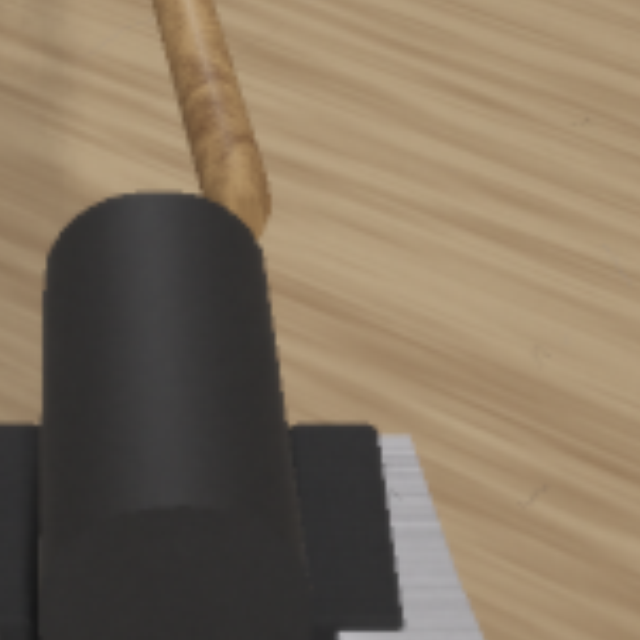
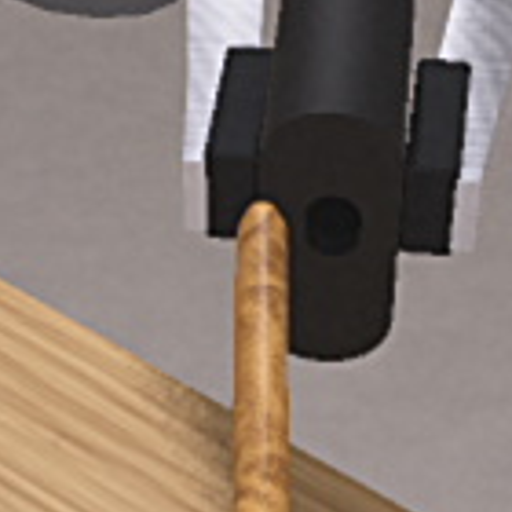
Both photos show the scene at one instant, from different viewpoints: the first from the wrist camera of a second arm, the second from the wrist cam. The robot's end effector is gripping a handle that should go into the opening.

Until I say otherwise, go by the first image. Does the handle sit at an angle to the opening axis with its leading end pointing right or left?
Right
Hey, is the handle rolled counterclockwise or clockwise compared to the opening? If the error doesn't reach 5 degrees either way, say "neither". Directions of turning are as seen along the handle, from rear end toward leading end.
Clockwise
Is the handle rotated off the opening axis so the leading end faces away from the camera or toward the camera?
Away
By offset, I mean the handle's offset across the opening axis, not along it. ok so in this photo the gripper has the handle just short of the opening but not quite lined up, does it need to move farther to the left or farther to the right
farther to the left
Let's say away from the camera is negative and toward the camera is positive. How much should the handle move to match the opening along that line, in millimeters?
-8 mm
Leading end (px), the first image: (243, 220)
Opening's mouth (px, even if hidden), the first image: (149, 370)
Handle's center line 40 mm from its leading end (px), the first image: (185, 13)
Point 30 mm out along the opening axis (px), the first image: (140, 197)
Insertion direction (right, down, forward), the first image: [0.04, 0.57, -0.82]
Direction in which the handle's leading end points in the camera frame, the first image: [0.12, 0.59, -0.80]
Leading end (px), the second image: (260, 218)
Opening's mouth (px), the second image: (332, 226)
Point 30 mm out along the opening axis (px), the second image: (316, 387)
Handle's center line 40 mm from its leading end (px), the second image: (260, 442)
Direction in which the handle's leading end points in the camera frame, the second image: [0.01, -0.79, 0.62]
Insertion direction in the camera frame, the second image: [0.10, -0.80, 0.59]
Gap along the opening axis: 10 mm
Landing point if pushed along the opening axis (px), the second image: (267, 167)
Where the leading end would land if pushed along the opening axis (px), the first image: (251, 280)
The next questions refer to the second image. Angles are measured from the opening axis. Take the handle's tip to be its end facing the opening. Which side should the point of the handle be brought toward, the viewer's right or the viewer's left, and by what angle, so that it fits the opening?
The viewer's right, 5°
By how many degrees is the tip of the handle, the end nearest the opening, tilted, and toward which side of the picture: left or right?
5° to the left
